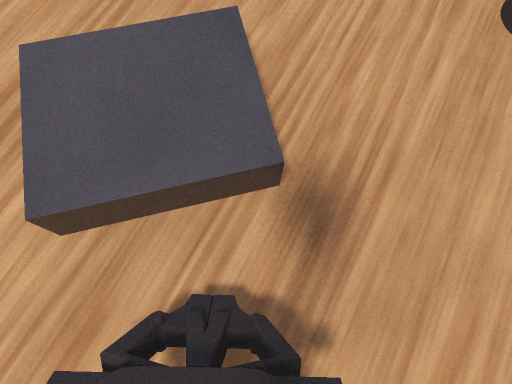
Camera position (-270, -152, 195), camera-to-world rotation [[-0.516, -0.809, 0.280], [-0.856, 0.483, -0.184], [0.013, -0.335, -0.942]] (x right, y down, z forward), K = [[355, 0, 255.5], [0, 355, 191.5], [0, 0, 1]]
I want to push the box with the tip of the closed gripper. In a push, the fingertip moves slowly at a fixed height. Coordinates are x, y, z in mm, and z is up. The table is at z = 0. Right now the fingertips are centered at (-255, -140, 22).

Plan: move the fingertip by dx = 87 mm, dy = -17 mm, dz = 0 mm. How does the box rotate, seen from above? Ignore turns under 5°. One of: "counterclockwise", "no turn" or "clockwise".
no turn
